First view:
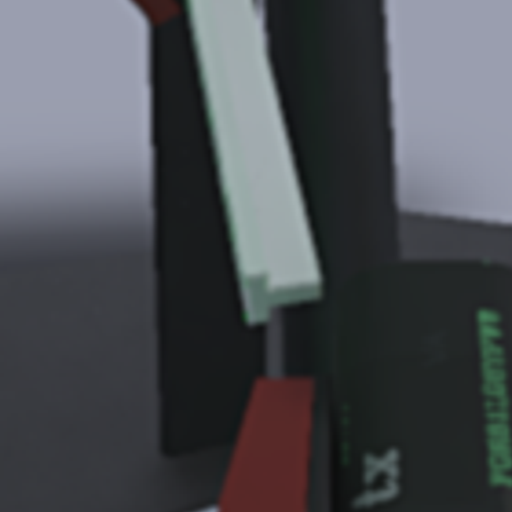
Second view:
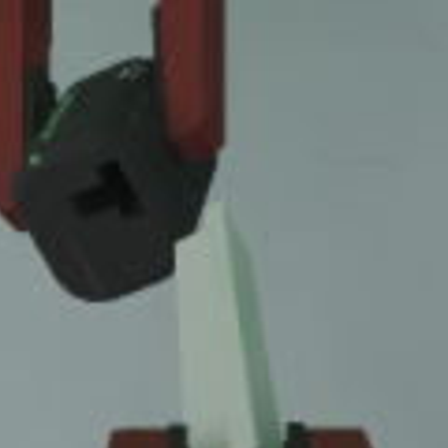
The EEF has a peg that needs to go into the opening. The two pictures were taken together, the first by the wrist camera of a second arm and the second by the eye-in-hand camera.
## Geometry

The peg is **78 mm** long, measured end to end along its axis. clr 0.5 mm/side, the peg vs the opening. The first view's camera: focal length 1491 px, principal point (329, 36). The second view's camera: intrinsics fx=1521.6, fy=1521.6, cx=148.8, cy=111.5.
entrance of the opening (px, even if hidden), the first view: (409, 305)
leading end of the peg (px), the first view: (284, 296)
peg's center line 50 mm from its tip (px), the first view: (230, 47)
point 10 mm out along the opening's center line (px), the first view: (407, 243)
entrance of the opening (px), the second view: (103, 197)
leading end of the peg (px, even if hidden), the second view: (207, 238)
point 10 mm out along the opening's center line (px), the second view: (90, 224)
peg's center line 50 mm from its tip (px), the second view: (223, 382)
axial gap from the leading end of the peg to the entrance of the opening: 0.0093 m
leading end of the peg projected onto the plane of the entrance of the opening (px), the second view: (215, 212)
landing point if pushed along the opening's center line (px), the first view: (281, 355)

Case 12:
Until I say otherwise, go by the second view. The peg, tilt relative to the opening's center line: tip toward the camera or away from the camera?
away

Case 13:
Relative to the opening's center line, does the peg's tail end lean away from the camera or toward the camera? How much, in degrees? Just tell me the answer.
toward, 9°

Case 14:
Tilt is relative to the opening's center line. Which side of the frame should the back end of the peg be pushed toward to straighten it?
Left

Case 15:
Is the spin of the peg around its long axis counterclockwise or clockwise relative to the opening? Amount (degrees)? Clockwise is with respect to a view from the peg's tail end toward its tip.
0°
